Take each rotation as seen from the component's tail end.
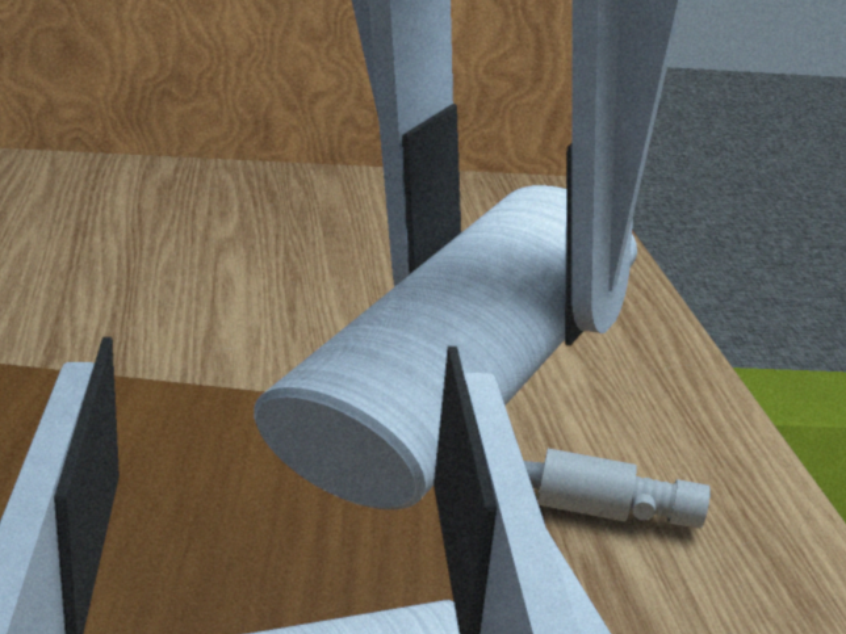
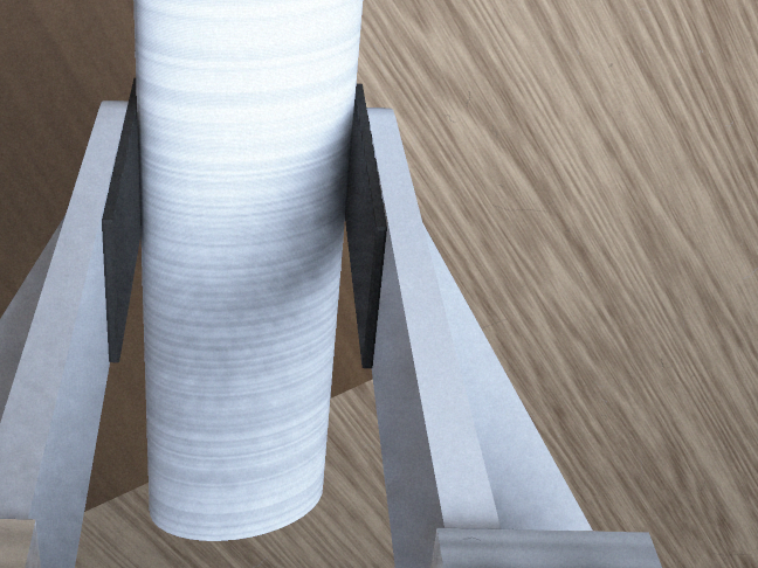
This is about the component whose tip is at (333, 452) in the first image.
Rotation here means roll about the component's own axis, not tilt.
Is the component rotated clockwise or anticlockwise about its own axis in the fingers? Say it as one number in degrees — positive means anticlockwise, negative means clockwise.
16.0
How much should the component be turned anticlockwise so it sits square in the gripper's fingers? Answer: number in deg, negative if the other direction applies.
-16.0
